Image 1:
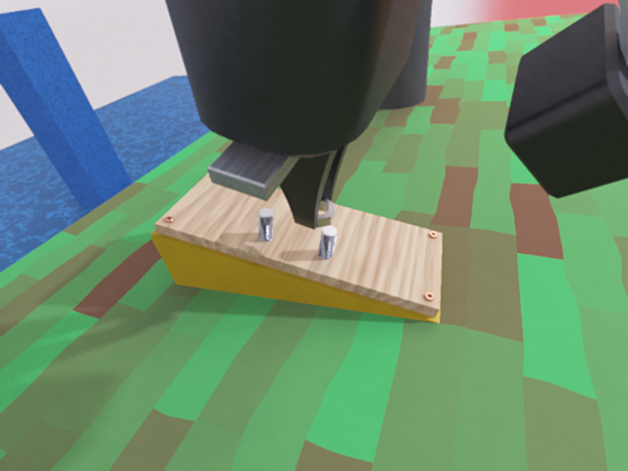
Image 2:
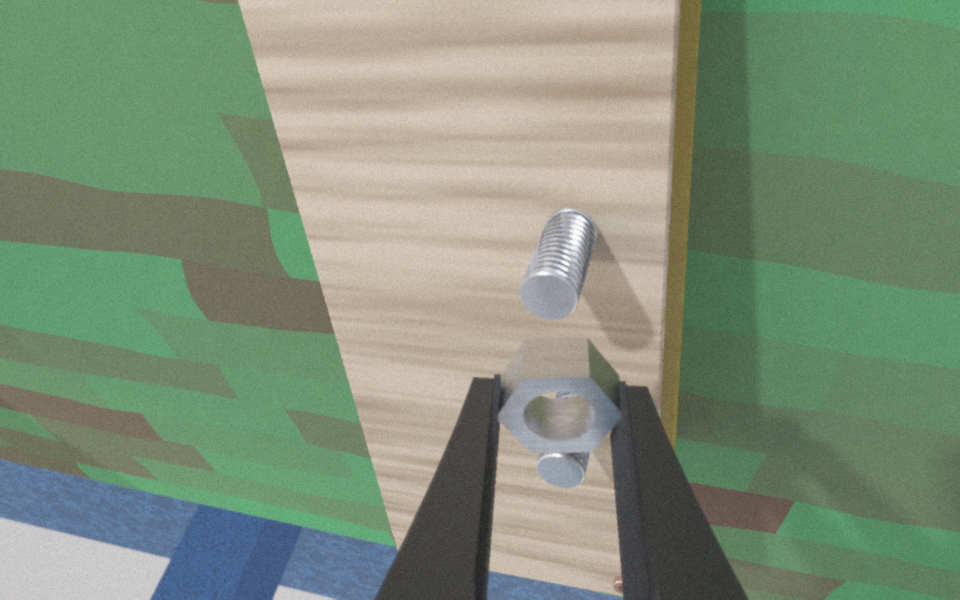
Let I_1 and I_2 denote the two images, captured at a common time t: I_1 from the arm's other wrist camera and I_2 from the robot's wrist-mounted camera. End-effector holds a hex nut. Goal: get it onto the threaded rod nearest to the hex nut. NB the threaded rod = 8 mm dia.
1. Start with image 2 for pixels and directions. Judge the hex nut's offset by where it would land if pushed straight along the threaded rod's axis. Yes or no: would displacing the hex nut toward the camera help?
Yes
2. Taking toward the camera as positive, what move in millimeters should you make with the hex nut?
4.4 mm
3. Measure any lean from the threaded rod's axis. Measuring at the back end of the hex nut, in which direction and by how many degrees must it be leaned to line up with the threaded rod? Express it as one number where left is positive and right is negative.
+12°
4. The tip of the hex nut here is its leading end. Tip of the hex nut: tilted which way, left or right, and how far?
12° to the left
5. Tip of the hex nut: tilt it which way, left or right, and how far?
12° to the right
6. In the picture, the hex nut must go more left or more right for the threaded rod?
More left
